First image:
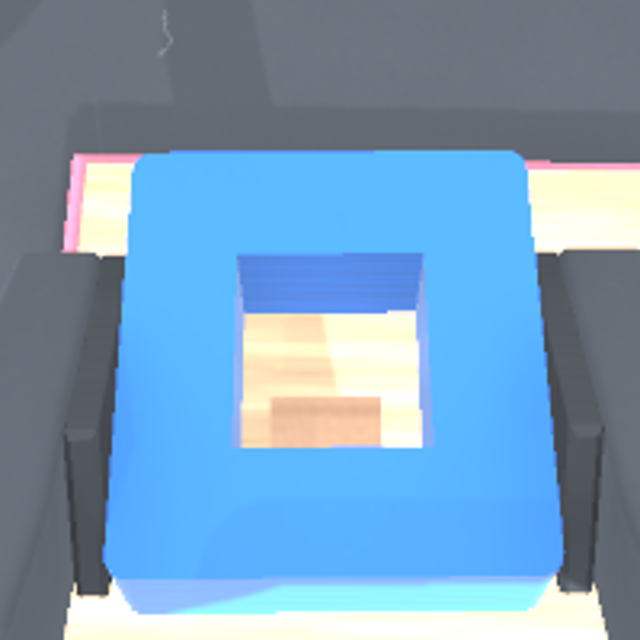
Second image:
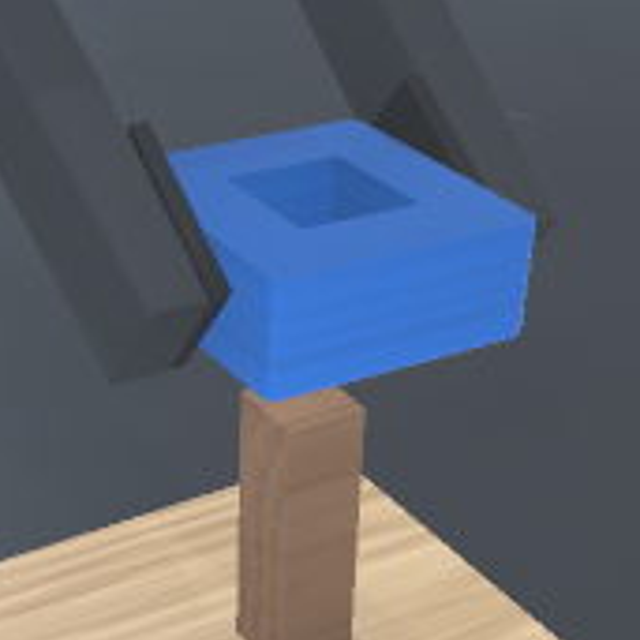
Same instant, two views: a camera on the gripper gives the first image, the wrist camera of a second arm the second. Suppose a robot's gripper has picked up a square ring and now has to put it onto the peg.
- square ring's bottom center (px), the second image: (311, 304)
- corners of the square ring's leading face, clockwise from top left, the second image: (110, 274), (347, 222), (526, 336), (267, 406)
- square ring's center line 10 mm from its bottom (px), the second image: (319, 209)
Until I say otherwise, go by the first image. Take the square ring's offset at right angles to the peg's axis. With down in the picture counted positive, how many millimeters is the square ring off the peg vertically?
-1 mm
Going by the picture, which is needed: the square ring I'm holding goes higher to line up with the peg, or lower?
lower
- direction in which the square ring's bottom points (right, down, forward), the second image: [-0.02, 0.90, 0.44]
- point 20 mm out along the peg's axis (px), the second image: (309, 217)
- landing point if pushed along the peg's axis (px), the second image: (307, 403)
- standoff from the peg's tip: 0.011 m
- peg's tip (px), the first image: (325, 453)
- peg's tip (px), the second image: (302, 399)
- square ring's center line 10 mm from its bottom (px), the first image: (331, 355)
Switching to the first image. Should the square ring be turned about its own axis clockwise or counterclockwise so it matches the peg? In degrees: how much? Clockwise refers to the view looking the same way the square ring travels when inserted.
1 degree clockwise
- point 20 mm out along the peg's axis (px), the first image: (336, 375)
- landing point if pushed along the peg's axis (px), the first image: (325, 441)
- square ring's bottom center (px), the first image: (330, 400)
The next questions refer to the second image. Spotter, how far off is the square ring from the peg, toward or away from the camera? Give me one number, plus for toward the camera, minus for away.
+1 mm
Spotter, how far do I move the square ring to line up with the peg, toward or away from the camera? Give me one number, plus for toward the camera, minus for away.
-1 mm
